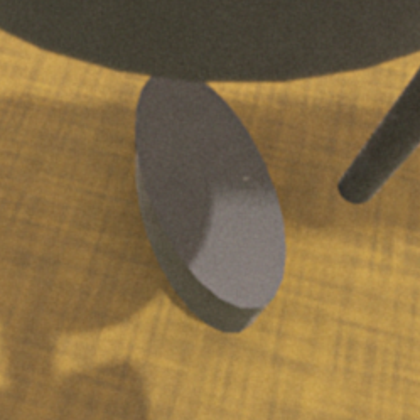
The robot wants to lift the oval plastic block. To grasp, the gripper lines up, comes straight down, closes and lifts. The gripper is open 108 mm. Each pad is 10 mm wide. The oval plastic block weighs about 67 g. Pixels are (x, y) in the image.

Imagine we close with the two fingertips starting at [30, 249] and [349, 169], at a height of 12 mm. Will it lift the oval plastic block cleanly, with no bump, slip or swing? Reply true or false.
true
